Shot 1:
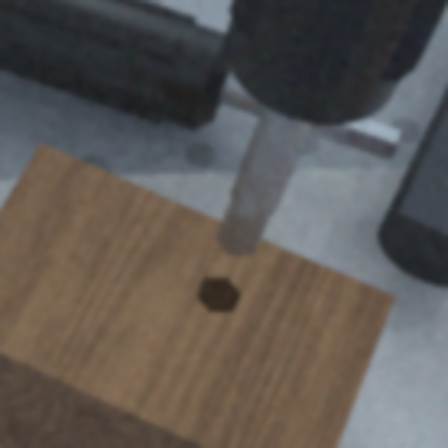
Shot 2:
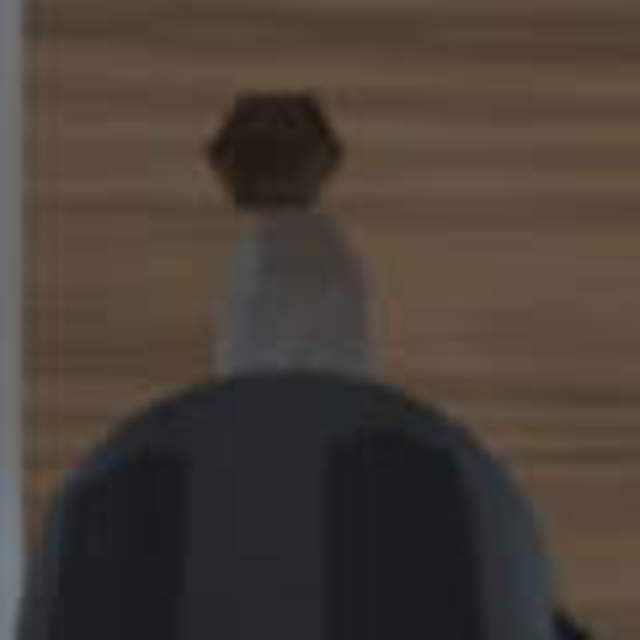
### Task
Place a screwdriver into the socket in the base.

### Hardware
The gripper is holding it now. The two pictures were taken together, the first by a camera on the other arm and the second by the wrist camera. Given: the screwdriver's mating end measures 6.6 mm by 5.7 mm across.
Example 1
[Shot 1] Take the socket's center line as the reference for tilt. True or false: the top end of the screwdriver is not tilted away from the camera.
False
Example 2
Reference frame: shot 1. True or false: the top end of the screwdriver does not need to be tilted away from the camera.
True
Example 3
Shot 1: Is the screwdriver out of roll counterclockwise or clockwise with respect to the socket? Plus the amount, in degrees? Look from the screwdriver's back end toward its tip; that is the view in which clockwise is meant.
0 deg
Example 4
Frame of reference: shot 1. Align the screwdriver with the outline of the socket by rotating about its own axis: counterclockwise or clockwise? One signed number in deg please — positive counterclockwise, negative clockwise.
0
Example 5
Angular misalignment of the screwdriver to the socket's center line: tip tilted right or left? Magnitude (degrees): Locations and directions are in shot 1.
Left, 2 deg
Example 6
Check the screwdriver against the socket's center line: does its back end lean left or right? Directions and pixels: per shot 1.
Right
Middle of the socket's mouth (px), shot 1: (218, 294)
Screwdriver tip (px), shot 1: (237, 241)
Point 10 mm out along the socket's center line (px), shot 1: (230, 261)
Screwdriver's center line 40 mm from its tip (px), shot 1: (315, 46)
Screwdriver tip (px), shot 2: (295, 269)
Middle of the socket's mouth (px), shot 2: (275, 153)
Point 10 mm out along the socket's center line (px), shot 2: (287, 225)
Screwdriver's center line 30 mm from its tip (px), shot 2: (291, 532)
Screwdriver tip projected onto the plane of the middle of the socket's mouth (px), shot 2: (276, 152)
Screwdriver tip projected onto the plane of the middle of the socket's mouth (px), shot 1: (218, 295)
